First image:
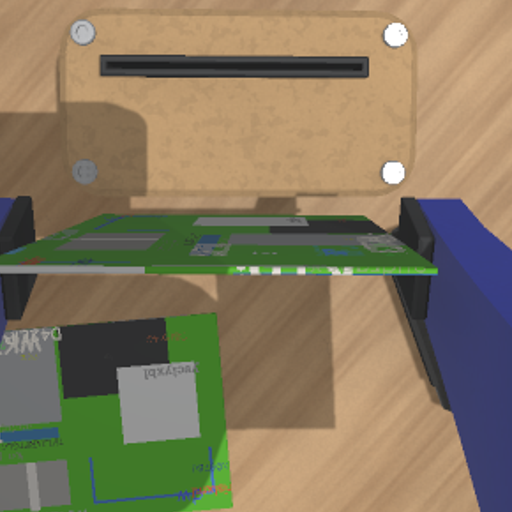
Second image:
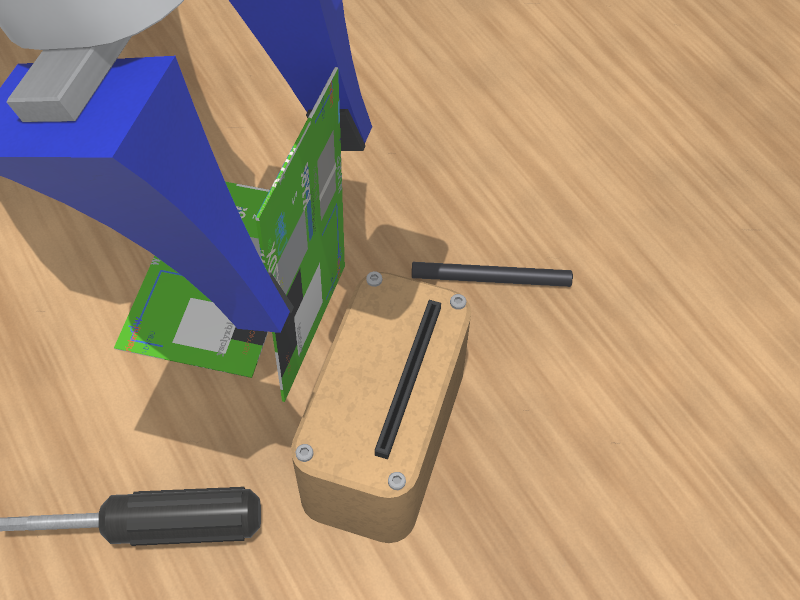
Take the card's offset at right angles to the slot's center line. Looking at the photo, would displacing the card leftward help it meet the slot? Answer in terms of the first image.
No
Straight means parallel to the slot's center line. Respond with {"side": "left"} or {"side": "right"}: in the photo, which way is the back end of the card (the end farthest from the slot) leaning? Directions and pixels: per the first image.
{"side": "left"}
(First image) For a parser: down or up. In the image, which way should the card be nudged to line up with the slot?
up
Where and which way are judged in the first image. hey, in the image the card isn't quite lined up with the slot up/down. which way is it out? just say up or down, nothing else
down
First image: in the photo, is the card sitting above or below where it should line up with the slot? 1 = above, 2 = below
2
